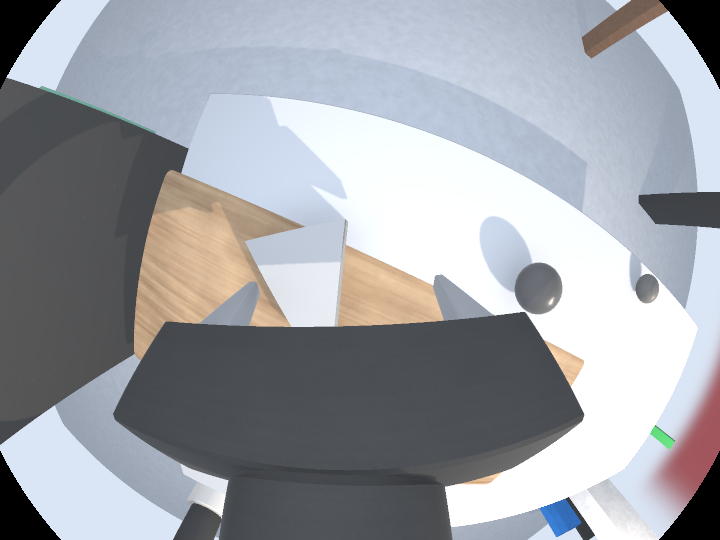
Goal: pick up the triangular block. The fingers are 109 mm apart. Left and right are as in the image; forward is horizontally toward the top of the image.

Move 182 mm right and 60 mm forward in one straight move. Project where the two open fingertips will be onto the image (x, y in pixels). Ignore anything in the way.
[531, 200] and [611, 212]

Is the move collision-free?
Yes
